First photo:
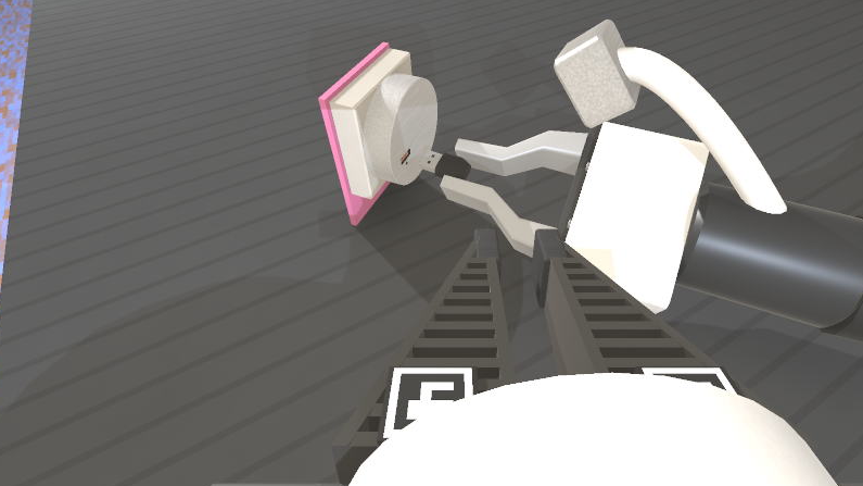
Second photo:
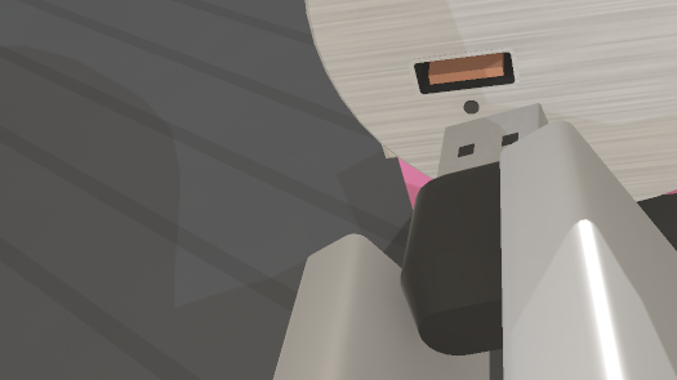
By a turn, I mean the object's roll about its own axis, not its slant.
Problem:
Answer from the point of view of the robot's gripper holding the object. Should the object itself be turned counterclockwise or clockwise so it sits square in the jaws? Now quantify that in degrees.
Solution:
14.9° counterclockwise
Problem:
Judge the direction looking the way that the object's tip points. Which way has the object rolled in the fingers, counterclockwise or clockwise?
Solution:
Clockwise
